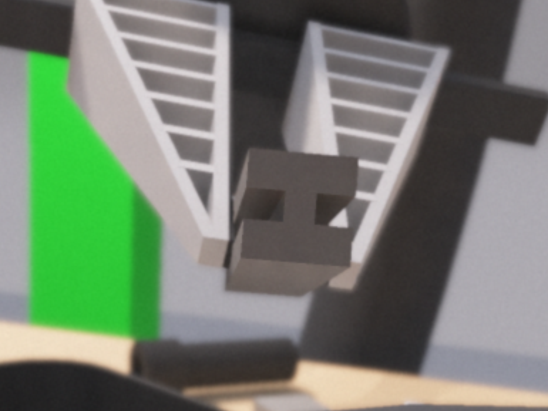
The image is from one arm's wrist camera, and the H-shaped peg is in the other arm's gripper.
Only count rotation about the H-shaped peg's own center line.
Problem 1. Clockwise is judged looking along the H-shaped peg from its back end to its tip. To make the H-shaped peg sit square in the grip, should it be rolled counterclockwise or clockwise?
Counterclockwise

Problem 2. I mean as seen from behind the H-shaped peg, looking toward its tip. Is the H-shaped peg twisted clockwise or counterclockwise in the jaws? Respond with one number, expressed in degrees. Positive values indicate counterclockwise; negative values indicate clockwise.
-4
